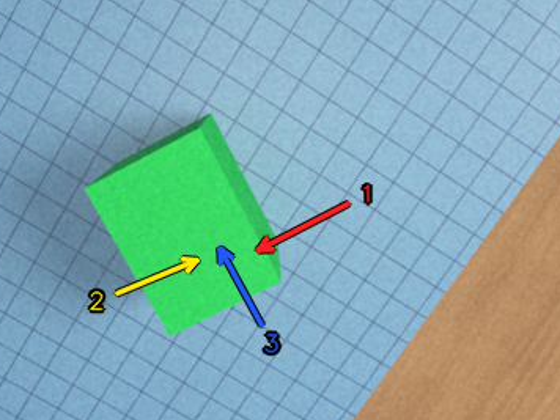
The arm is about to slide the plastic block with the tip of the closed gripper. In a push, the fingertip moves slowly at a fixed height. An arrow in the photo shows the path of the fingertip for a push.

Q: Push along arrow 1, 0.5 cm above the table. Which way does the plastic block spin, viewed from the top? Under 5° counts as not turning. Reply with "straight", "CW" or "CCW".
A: CW
